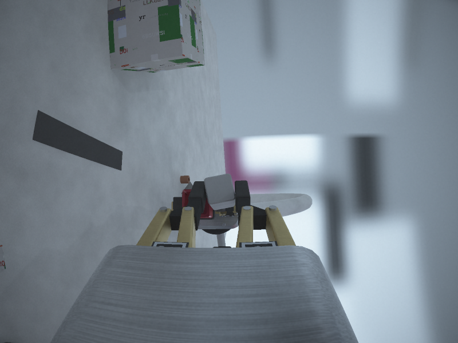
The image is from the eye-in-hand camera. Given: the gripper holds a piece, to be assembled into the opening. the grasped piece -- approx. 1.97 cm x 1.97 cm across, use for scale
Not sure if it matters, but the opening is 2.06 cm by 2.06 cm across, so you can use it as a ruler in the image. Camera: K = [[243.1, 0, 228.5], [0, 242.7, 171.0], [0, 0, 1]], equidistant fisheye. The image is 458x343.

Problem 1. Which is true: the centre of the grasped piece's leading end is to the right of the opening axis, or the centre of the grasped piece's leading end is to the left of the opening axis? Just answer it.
right
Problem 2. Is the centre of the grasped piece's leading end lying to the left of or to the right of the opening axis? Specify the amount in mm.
24 mm right
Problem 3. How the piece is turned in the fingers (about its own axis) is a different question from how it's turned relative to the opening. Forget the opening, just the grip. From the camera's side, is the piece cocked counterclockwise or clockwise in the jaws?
counterclockwise
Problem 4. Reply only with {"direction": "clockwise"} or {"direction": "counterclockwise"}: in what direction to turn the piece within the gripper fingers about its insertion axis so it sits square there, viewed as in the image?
{"direction": "clockwise"}
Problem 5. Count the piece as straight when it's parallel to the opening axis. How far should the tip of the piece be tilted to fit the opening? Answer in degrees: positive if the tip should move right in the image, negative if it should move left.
+2°
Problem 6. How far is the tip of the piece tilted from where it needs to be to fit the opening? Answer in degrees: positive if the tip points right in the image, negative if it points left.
-2°
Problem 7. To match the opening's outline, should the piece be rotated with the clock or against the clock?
with
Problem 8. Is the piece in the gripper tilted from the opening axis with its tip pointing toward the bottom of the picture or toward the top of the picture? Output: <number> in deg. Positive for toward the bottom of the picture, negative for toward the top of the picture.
2
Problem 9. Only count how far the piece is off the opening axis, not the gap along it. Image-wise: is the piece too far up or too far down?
Too far up
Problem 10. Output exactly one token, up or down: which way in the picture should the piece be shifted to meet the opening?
down
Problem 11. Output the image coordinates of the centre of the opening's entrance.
[195, 203]
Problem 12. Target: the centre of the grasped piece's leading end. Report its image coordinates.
[222, 197]
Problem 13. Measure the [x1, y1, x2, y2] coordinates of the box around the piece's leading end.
[210, 185, 234, 209]
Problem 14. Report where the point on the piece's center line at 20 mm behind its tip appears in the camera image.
[221, 193]
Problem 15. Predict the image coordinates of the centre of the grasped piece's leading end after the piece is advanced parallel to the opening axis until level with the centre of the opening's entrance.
[222, 198]
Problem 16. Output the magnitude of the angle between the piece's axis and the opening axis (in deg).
3
